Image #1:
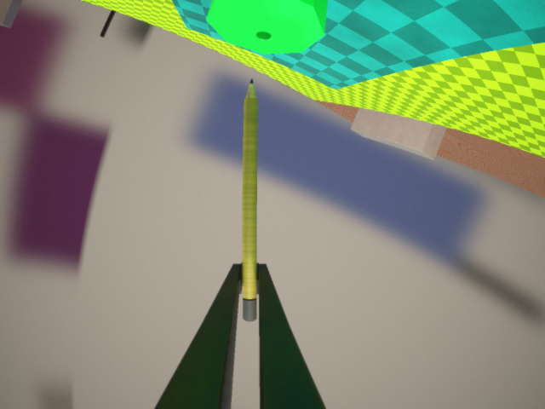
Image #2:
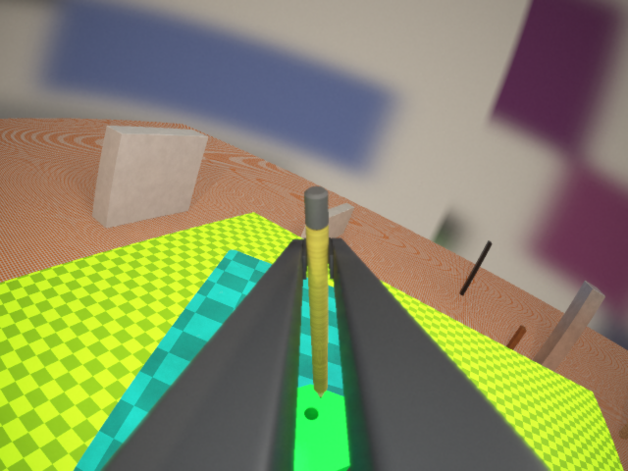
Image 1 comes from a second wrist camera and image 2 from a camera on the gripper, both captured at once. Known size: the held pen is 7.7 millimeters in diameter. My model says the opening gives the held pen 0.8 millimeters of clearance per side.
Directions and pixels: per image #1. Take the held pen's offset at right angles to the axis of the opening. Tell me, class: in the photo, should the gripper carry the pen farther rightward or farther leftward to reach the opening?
It should carry it farther rightward.

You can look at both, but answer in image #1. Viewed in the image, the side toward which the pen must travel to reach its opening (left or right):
Right

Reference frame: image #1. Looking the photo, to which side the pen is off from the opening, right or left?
Left

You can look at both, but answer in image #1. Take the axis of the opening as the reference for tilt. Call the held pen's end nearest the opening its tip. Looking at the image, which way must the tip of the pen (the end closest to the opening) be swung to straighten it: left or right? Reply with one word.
right

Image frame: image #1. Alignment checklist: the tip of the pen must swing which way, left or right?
right

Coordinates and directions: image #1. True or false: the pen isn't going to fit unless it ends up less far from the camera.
False
